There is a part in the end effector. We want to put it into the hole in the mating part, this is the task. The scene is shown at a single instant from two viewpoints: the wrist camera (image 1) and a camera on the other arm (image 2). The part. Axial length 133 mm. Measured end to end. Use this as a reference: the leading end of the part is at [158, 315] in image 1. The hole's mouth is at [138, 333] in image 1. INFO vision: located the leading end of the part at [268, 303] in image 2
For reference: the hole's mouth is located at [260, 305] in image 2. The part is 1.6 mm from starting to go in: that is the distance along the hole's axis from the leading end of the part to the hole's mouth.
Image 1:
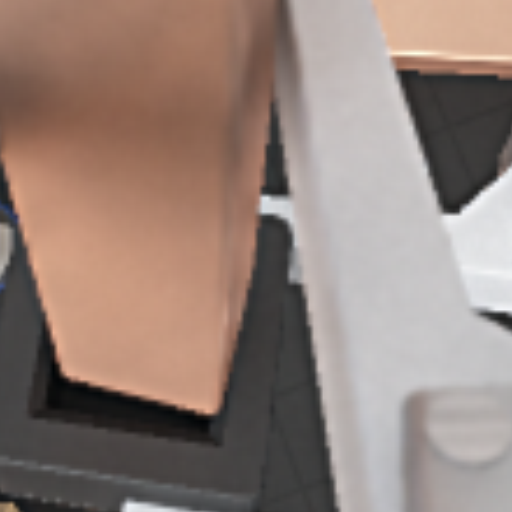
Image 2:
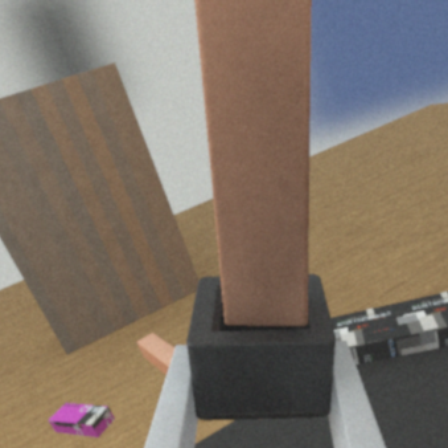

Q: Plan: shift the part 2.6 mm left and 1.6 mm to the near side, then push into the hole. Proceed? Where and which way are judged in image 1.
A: Not yet. Twist the part 5.6° counterclockwise, as seen from its back end. Then make that move, and guide it straight in.
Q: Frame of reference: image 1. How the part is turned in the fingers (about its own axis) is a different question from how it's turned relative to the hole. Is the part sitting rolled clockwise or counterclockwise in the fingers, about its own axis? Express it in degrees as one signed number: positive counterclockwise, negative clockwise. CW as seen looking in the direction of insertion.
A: -17.1
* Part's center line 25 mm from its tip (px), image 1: [154, 257]
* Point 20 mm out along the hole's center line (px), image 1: [134, 286]
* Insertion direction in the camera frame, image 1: [0.03, 0.50, 0.86]
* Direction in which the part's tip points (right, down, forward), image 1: [0.03, 0.49, 0.87]
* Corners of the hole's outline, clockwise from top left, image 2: [223, 287], [296, 285], [302, 325], [218, 327]
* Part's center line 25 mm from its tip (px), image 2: [264, 209]
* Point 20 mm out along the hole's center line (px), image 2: [258, 232]
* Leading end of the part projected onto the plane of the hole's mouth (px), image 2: [268, 309]
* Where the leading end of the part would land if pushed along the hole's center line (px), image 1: [158, 318]
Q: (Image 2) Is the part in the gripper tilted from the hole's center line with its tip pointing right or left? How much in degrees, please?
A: Right, 1.1°
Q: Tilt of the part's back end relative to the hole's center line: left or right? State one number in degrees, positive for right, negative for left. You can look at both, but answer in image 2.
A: -1.1
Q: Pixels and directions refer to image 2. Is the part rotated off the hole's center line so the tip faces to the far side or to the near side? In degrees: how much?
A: Far side, 0.2°
